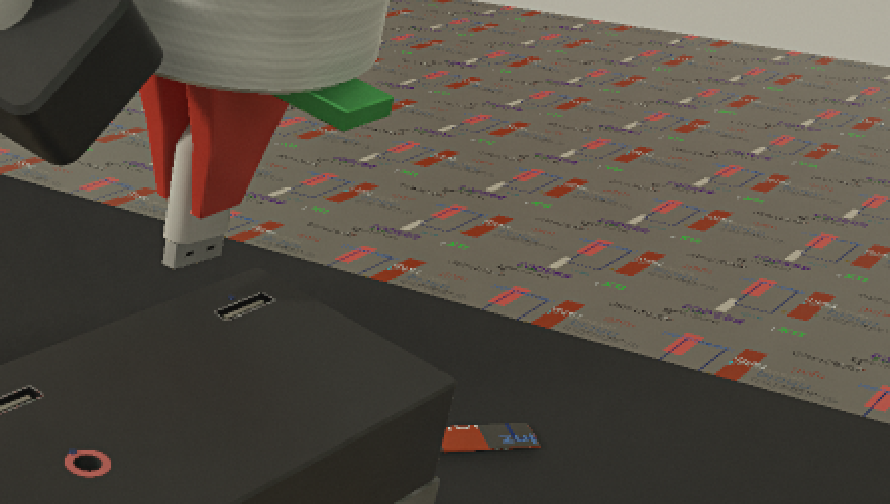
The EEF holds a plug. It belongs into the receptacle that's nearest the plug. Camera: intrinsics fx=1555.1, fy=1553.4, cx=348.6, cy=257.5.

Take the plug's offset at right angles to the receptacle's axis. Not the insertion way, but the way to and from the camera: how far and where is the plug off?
9 mm too far from the camera

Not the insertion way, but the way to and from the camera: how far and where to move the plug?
9 mm closer to the camera

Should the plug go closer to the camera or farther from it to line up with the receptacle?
Closer

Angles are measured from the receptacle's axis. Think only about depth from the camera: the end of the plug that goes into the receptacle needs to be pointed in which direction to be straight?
Away from the camera

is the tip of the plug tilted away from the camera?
no

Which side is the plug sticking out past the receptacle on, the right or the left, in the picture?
left
